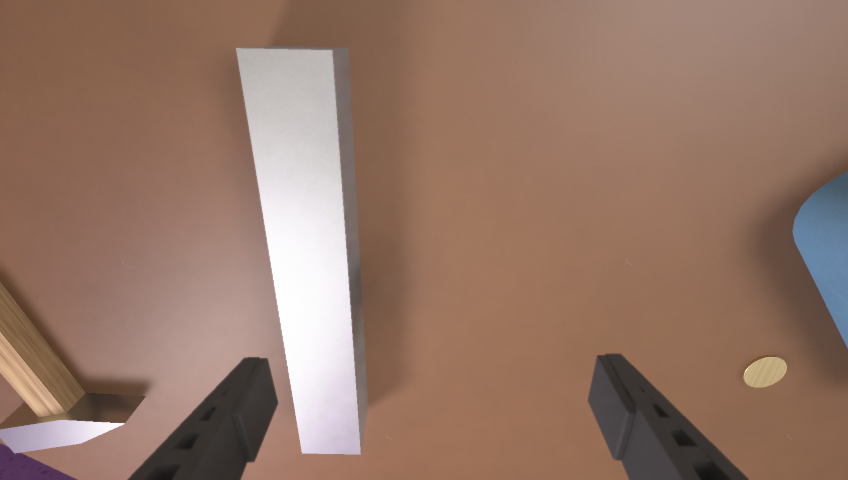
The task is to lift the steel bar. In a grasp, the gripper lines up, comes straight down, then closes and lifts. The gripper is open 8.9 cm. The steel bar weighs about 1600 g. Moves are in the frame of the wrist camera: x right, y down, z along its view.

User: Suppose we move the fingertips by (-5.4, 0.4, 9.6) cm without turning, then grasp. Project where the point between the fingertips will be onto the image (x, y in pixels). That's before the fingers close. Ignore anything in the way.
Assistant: (322, 323)

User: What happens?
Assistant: It swings in the fingers, since they grip too far from its center of mass.

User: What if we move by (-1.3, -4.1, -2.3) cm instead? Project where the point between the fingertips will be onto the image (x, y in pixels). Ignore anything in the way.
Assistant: (377, 229)

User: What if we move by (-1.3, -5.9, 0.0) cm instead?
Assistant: (385, 169)

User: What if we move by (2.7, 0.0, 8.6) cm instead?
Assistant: (483, 320)

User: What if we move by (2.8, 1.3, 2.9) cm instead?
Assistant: (509, 388)
